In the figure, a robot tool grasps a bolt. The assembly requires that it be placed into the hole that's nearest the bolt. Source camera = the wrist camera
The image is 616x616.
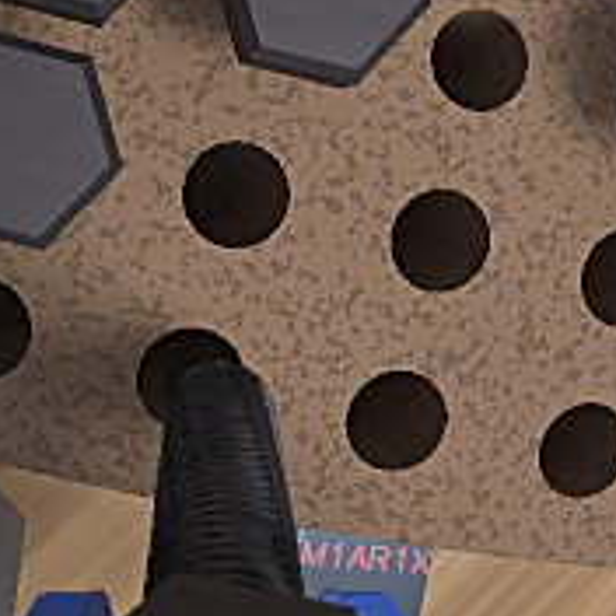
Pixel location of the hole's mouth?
(190, 380)
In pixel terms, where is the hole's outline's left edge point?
(136, 380)
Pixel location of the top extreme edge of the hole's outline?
(190, 327)
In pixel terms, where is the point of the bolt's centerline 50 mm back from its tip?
(223, 556)
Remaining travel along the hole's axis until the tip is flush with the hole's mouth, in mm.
Hard to tell when looking along the axis: probably 2 to 22 mm. A look from the side would settle it.
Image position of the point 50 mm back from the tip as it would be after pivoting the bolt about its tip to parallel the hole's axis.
(277, 507)
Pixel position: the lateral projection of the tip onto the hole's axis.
(198, 395)
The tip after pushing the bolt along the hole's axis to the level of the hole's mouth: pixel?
(211, 394)
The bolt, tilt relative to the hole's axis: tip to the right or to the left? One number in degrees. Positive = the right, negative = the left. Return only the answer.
6.4
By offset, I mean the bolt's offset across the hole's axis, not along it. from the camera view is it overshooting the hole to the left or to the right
to the right
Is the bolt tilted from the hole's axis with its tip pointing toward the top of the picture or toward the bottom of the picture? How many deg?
Up, 6.3 degrees
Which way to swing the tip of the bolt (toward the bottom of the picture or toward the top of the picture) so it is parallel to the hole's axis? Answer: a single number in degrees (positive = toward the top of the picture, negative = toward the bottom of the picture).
-6.3
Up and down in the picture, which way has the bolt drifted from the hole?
Down
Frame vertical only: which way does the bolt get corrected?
Toward the top
